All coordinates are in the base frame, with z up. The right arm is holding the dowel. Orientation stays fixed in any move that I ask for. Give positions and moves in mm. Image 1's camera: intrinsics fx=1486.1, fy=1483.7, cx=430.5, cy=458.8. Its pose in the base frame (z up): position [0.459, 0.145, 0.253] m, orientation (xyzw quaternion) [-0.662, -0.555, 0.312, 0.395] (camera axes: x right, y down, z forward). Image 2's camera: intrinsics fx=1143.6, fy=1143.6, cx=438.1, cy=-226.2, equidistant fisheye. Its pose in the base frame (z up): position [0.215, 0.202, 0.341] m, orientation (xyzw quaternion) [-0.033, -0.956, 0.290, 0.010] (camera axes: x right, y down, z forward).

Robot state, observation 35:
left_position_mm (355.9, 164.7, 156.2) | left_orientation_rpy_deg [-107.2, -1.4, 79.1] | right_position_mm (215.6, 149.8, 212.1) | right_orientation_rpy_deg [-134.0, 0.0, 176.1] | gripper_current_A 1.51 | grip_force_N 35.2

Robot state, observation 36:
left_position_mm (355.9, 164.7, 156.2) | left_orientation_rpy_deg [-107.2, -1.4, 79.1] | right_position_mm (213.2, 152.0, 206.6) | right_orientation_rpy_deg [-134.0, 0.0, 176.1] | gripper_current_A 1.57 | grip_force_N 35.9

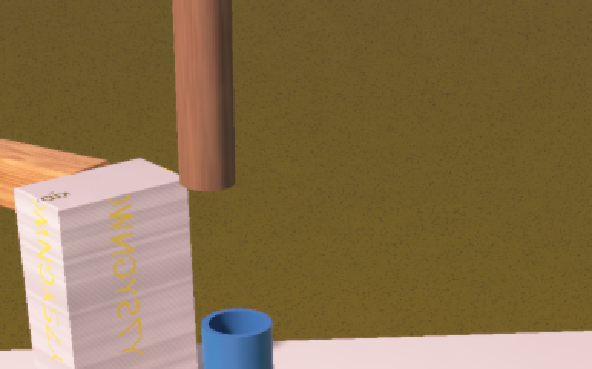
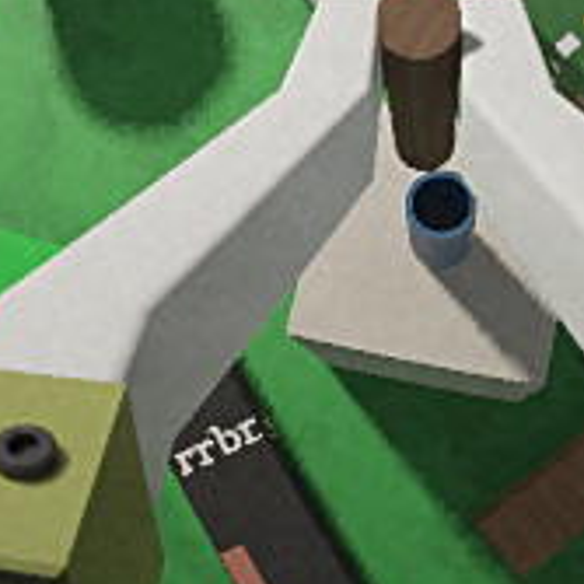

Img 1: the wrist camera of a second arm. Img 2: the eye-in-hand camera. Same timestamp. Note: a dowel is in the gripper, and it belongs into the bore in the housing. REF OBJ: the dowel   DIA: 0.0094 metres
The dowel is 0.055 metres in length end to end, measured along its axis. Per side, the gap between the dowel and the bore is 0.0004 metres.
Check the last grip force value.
35.9 N
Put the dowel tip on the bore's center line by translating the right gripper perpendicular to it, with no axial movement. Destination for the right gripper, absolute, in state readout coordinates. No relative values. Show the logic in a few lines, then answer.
Now at (213.2, 152.0, 206.6)
Move by (-2.3, 4.1, 0.0)
x: 213.2 - 2.3 = 210.9
y: 152.0 + 4.1 = 156.1
z: 206.6 + 0.0 = 206.6
Answer: (210.9, 156.1, 206.6)
